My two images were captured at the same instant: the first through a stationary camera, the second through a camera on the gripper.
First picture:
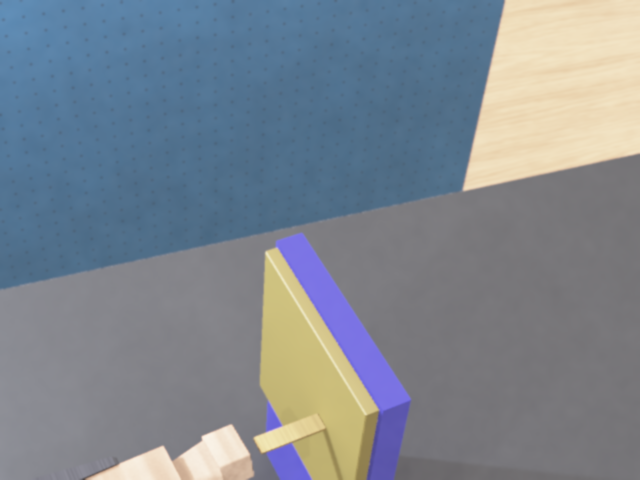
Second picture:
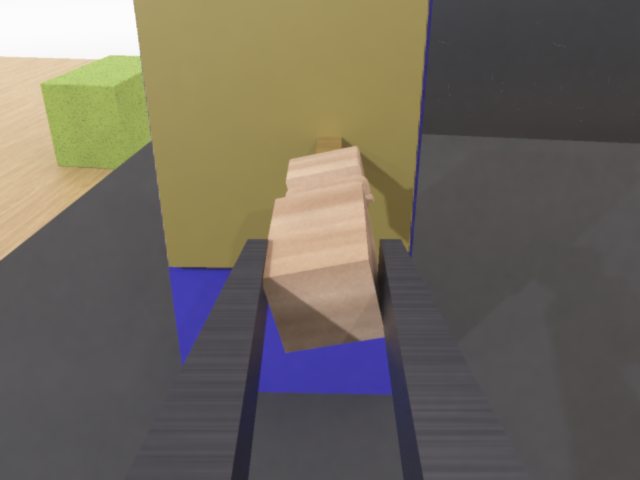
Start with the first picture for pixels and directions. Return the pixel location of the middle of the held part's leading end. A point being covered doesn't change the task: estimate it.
[242, 450]
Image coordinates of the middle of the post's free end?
[257, 446]
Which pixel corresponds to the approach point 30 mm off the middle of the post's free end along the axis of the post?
[184, 474]
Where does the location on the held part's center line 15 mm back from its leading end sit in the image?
[206, 465]
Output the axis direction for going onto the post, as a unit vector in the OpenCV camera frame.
[0.89, -0.29, 0.35]
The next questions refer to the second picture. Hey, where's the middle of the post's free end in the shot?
[328, 170]
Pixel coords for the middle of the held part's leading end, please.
[328, 173]
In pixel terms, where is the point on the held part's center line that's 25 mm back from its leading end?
[327, 219]
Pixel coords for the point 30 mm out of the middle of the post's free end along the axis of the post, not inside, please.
[326, 217]
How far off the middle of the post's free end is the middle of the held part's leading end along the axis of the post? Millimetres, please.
6 mm
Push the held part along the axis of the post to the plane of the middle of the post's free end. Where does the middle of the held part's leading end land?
[328, 165]
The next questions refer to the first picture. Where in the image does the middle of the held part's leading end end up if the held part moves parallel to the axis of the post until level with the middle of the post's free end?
[257, 444]
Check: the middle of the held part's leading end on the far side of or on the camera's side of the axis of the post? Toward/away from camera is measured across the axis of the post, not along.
Camera's side
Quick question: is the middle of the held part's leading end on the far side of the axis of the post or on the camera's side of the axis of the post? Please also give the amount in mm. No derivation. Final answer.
Camera's side, 1 mm
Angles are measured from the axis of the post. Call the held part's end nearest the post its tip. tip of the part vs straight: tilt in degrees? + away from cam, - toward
-3°
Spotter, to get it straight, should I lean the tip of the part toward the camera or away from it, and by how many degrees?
Away from the camera, 3°
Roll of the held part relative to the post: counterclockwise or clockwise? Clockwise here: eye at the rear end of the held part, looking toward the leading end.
Counterclockwise
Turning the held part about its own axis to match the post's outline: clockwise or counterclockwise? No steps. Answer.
Clockwise
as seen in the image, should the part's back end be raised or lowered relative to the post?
it should be raised.
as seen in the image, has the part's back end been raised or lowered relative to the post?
it's been lowered.
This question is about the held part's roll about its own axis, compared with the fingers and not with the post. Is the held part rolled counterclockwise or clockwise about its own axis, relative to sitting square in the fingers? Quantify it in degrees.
Counterclockwise, 13°
